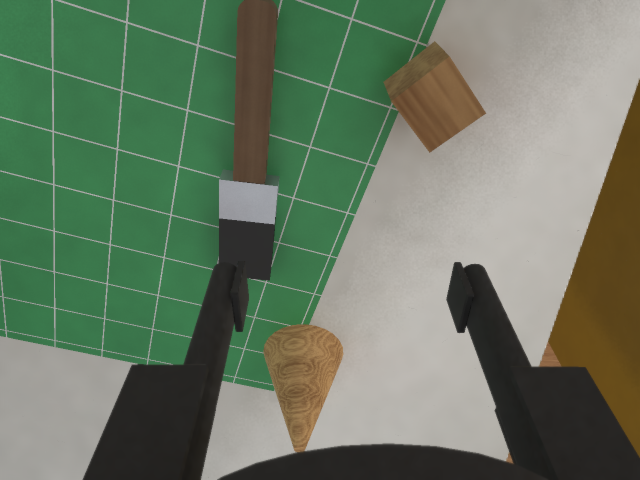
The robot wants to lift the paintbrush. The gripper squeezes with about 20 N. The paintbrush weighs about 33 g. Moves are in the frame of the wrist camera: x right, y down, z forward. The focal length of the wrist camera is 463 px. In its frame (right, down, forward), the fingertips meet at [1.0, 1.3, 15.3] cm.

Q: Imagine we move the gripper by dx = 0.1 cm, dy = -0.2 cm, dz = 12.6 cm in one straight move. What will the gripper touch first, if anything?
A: Nothing

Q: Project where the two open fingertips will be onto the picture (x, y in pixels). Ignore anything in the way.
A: [281, 258] and [392, 259]
